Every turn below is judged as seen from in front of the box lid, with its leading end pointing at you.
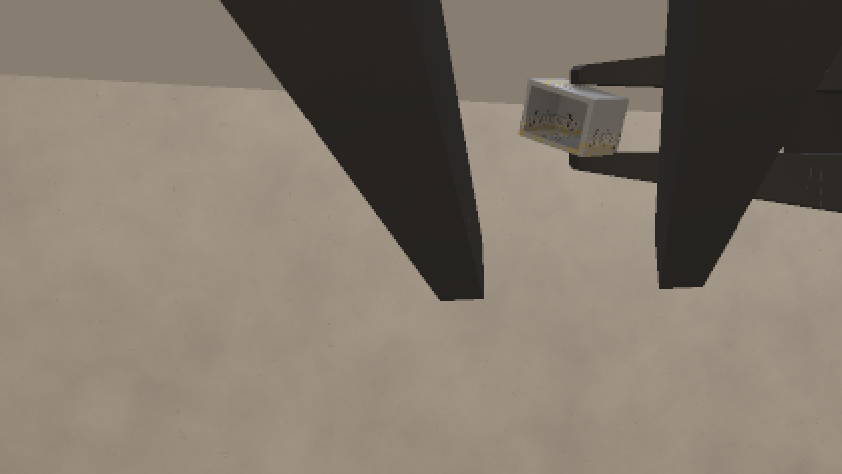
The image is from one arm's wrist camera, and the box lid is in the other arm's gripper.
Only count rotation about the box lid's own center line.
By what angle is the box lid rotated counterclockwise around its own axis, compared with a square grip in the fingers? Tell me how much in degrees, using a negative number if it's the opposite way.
-15
